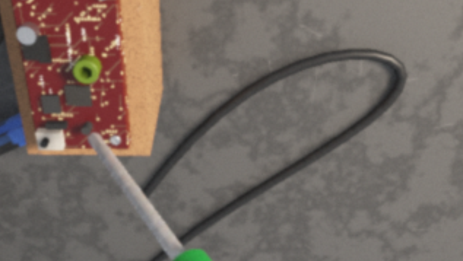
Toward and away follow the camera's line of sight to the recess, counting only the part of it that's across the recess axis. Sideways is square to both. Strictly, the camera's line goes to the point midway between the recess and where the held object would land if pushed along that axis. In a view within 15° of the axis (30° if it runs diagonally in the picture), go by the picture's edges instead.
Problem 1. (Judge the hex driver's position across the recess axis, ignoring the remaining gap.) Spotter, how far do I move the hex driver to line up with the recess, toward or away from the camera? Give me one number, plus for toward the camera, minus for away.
+16.9 mm

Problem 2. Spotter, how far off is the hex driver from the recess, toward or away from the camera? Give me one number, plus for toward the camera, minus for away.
-16.9 mm

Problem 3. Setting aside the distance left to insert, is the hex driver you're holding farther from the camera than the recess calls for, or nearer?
Farther

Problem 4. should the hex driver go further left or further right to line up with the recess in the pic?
further left

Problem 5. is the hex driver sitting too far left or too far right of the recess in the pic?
too far right

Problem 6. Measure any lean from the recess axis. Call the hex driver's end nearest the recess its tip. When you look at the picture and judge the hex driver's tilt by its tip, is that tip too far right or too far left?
The tip is too far left.
